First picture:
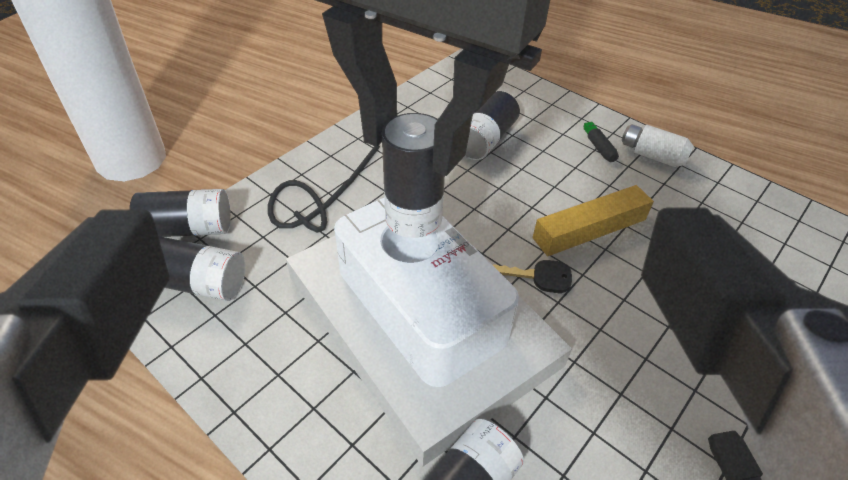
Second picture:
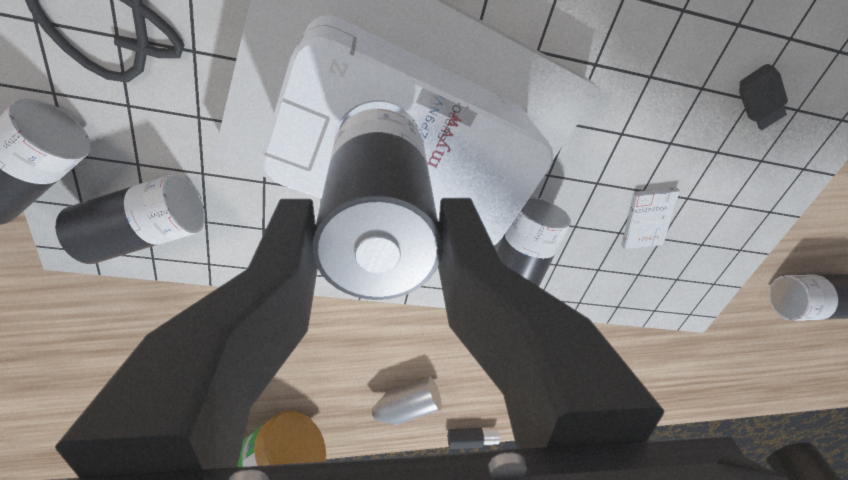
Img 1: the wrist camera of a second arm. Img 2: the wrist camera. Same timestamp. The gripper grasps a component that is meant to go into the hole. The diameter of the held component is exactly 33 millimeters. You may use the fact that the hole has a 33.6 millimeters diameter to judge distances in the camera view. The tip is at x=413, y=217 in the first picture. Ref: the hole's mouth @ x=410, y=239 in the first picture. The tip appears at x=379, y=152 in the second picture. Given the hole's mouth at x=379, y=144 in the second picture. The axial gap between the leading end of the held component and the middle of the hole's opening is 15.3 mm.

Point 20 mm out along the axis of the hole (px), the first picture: x=410, y=216
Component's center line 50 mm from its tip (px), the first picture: x=414, y=148
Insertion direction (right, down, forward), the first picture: [-0.02, 0.67, 0.74]
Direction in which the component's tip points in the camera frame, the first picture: [-0.01, 0.69, 0.72]
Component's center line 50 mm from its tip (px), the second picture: x=378, y=228
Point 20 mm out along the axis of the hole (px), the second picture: x=380, y=167
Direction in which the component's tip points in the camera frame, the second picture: [-0.08, -0.58, 0.81]
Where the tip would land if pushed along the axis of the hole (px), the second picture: x=379, y=135
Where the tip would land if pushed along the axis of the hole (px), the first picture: x=413, y=235
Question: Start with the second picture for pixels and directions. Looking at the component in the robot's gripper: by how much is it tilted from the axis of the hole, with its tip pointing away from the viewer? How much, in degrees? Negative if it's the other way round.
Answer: 1
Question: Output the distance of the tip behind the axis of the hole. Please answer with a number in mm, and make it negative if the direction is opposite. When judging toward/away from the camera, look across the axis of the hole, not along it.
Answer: -3.7
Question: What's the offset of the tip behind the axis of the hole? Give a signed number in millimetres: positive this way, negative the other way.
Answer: -3.7
